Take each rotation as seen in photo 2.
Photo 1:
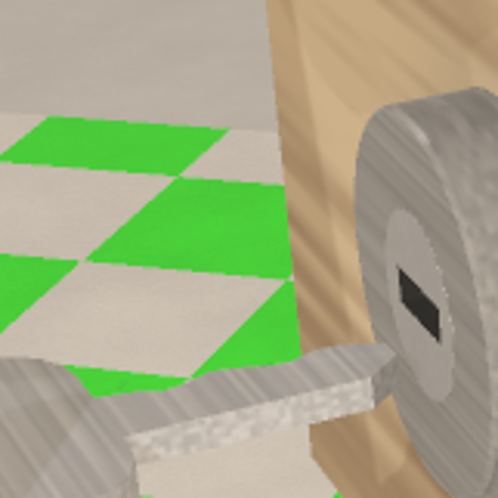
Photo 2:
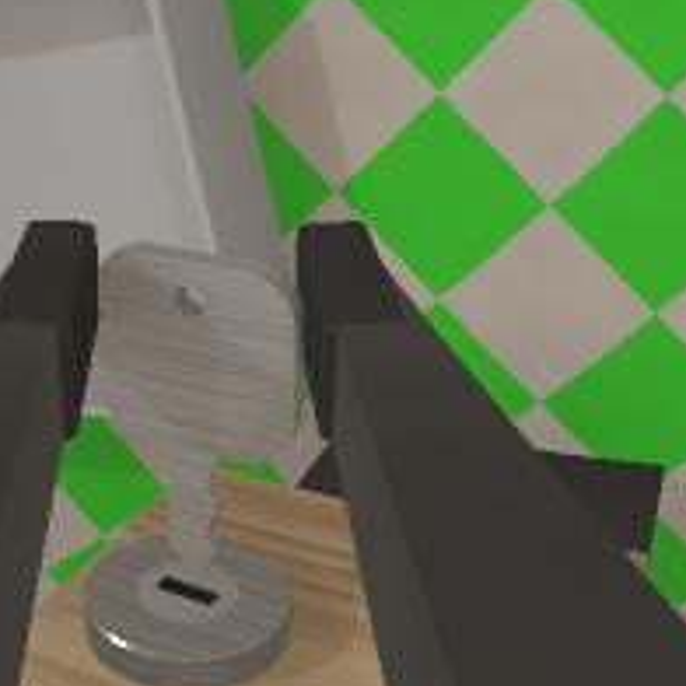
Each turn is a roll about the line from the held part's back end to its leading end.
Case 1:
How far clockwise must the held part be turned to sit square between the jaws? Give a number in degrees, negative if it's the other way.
-27

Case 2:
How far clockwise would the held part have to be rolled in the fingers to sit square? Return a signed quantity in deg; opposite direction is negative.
-27
